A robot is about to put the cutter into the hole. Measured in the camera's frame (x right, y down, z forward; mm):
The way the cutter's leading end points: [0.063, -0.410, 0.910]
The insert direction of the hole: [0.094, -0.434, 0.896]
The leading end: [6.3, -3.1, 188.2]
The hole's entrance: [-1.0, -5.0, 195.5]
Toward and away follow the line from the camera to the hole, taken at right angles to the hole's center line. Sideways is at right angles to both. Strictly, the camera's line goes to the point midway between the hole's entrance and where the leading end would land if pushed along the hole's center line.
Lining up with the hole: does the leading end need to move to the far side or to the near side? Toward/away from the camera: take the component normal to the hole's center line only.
Far side

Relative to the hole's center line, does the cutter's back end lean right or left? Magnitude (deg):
1.5 degrees right

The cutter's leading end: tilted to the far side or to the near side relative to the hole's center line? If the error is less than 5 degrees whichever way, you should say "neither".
neither

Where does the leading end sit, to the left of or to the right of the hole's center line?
Right
